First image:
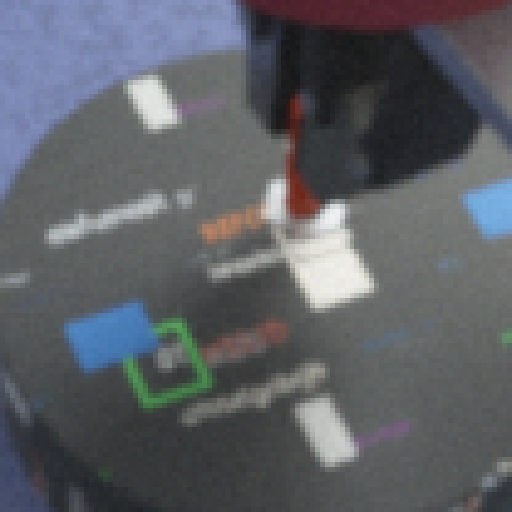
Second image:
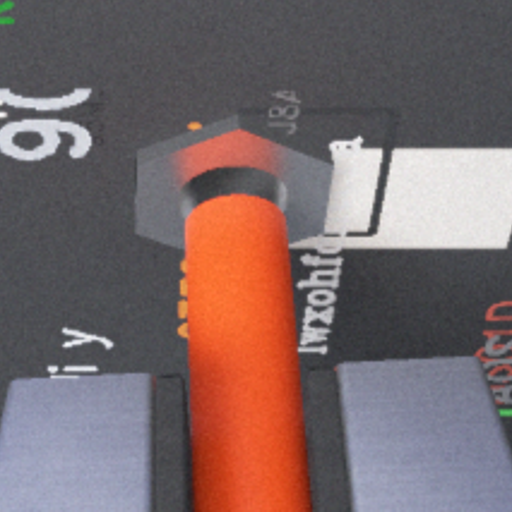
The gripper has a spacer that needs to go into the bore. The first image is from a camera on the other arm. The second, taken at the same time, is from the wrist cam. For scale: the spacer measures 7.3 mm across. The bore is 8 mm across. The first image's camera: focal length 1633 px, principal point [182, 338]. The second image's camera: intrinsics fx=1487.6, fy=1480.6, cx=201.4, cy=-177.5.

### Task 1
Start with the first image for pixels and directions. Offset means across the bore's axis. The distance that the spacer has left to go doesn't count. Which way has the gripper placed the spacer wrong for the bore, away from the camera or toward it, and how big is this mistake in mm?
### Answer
Toward the camera, 0.7 mm.

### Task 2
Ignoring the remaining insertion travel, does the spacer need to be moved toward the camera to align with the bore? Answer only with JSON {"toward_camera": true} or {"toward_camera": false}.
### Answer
{"toward_camera": false}

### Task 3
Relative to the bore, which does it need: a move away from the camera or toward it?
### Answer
away

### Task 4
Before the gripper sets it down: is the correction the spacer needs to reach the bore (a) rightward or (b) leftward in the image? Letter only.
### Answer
a

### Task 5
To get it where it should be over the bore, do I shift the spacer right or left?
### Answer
right
